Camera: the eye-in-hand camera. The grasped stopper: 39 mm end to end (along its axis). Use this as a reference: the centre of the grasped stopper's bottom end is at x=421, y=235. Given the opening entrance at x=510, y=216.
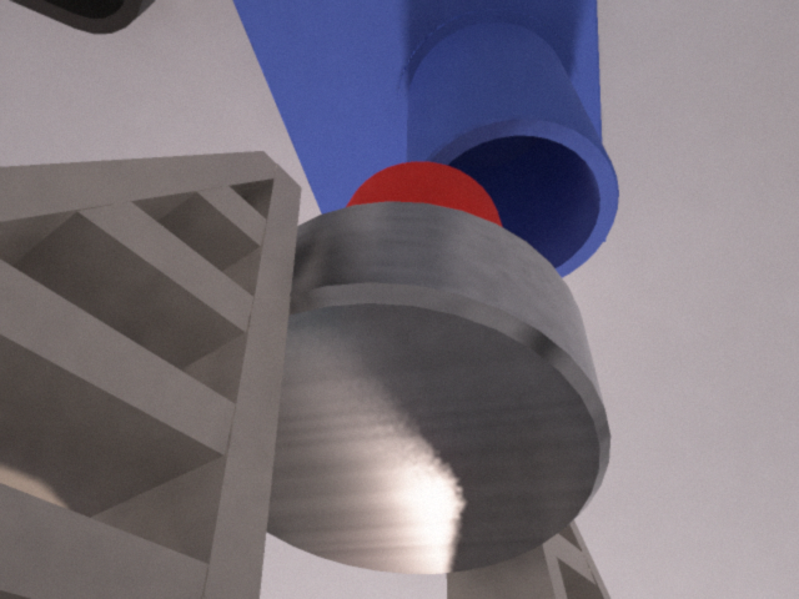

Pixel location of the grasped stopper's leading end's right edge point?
x=500, y=227

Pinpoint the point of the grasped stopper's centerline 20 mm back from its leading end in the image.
x=409, y=326

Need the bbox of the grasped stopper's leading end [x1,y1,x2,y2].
[343, 161, 500, 299]

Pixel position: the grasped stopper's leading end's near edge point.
x=409, y=162

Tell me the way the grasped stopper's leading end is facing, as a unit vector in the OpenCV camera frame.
[0.10, -0.59, 0.81]

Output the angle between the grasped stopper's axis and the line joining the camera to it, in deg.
29.9

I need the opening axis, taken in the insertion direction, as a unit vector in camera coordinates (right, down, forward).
[0.02, -0.67, 0.74]

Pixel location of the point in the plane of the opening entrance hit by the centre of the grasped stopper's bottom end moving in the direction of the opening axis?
x=420, y=206

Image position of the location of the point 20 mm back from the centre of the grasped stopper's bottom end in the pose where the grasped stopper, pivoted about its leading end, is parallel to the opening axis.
x=422, y=340

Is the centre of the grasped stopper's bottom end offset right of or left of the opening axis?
left

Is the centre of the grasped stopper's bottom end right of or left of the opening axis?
left

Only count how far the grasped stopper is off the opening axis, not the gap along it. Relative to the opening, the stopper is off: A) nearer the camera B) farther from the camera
A

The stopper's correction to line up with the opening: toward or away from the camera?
Away

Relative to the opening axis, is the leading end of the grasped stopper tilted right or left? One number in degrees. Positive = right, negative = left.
3.3

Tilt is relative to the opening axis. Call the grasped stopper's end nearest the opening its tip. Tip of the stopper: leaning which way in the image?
Right

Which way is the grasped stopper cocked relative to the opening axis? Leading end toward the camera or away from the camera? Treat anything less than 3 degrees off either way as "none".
away

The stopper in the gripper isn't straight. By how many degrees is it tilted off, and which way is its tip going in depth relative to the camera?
6.5°, tip away from the camera
